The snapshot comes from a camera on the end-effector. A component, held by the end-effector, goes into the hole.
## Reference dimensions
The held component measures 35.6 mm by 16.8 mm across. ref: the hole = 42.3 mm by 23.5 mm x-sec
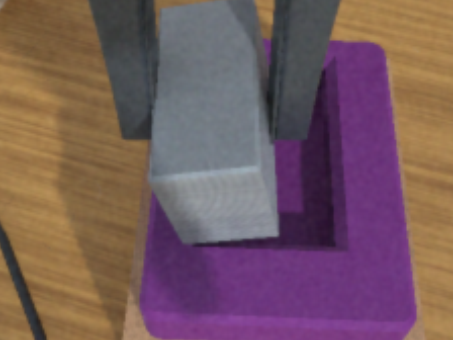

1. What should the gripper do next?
Tilt the component's rear end 11° right, pivoting on its leading end. Turn it 2° clockwise, as seen from its rear end. Move the component 7.6 mm right and 5.2 mm farther from the camera. Then guide it straight in.

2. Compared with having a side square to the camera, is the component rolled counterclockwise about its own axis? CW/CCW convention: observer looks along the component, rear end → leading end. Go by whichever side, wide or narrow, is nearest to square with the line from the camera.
no
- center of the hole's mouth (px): (270, 141)
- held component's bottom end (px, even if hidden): (230, 155)
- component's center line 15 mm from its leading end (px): (214, 108)
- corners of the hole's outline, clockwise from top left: (215, 58), (326, 61), (337, 241), (204, 236)
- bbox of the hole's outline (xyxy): [204, 58, 337, 241]
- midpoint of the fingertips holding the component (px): (214, 122)
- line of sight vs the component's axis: 34°
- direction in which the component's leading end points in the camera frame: [0.20, 0.51, 0.84]
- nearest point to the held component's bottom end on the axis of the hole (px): (271, 135)
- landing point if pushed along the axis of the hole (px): (230, 161)
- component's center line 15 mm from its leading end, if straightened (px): (230, 106)
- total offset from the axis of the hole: 9.2 mm
